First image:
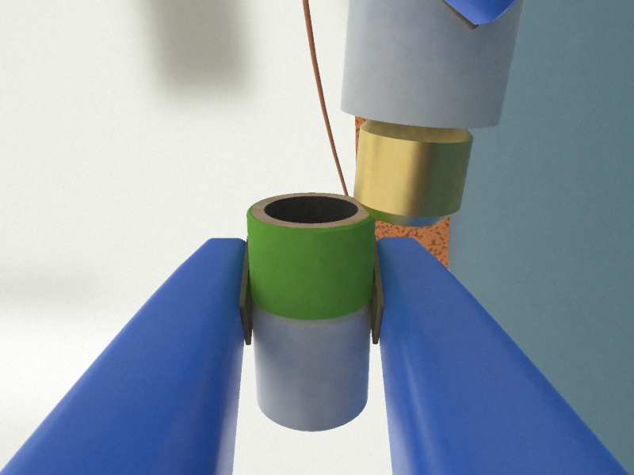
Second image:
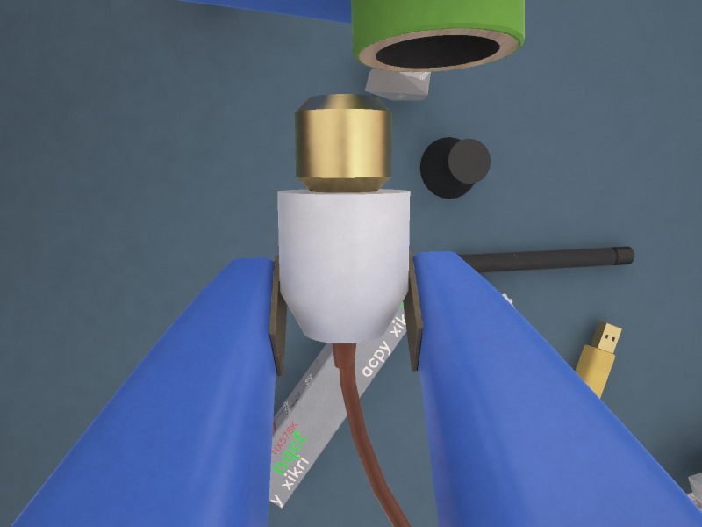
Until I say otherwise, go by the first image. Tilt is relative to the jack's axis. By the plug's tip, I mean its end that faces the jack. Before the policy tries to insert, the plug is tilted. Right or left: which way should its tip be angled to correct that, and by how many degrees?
Right, 4 degrees

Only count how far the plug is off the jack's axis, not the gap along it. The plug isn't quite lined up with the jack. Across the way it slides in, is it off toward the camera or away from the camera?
toward

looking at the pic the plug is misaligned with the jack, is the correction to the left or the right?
to the left

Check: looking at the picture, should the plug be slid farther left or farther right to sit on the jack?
Farther left
